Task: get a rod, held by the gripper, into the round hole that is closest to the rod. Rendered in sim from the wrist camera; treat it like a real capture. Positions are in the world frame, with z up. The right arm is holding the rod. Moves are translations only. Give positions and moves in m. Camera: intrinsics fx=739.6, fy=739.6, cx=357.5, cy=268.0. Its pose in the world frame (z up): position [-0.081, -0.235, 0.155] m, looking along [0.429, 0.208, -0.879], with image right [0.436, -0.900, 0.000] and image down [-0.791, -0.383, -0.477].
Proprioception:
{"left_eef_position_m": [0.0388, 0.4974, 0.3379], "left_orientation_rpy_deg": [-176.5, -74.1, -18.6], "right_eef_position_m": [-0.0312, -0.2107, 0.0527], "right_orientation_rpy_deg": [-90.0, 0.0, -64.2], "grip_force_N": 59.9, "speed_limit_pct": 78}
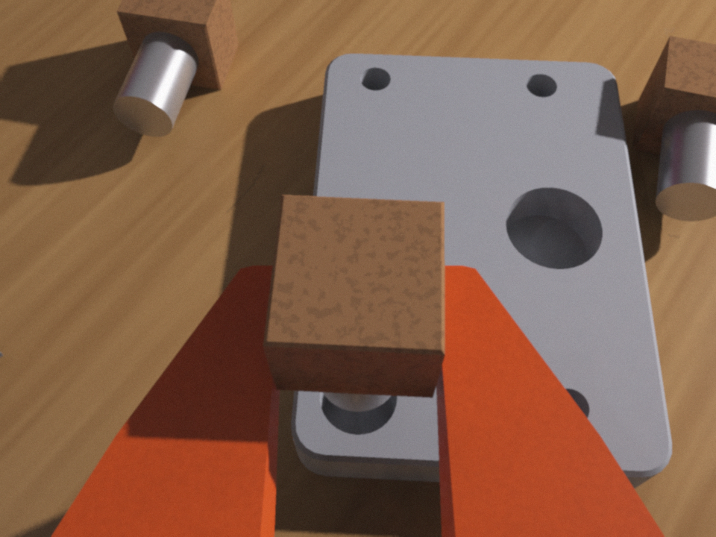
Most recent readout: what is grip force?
59.9 N
